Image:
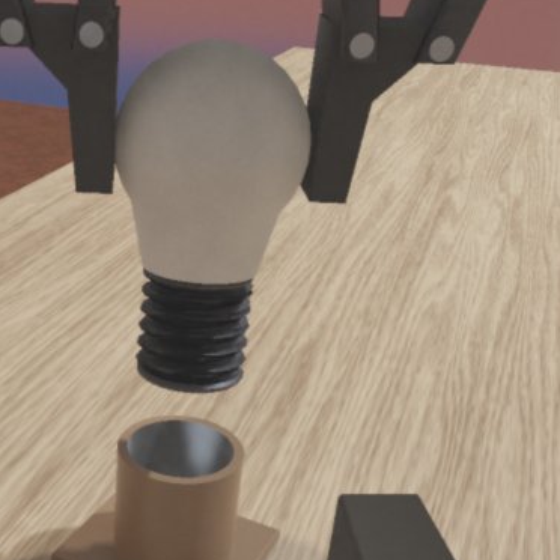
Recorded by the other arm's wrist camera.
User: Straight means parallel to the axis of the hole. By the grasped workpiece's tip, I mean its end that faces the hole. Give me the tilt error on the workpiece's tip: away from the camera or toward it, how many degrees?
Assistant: Toward the camera, 6°

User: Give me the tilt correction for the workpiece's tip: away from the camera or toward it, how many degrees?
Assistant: Away from the camera, 6°

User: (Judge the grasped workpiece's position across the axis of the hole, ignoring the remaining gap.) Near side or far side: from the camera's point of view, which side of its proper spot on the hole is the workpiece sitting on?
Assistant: Near side
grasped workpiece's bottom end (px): [188, 373]
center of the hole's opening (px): [180, 447]
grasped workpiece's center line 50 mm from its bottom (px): [209, 158]
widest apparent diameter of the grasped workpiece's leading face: 99 px
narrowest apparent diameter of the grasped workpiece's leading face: 37 px
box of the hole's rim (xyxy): [127, 420, 234, 477]
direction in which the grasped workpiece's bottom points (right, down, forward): [-0.06, 0.92, 0.39]

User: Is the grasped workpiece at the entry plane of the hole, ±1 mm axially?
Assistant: no
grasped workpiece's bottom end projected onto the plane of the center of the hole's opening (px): [181, 456]
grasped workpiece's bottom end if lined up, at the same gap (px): [187, 365]
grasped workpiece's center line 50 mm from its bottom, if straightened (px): [206, 163]
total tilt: 6°
